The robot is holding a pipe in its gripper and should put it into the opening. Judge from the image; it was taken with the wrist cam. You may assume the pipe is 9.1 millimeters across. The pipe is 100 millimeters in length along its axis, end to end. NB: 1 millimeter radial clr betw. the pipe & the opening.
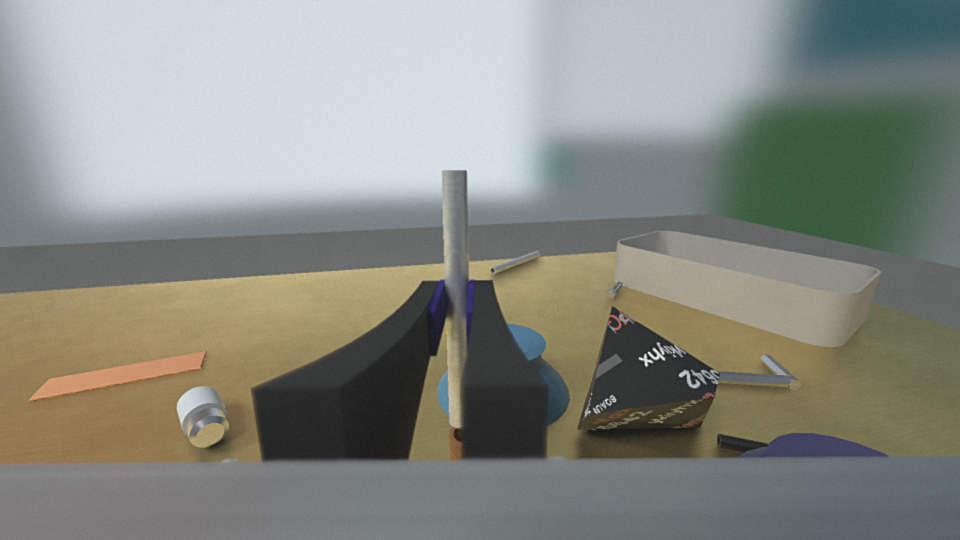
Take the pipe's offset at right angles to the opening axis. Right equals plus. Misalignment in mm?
-2.4 mm

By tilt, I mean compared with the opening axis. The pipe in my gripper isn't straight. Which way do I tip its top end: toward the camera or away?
Toward the camera.

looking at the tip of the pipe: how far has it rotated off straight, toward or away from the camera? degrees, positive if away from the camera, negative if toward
-5°

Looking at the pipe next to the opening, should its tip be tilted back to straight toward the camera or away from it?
Its tip should be tilted back away from the camera.
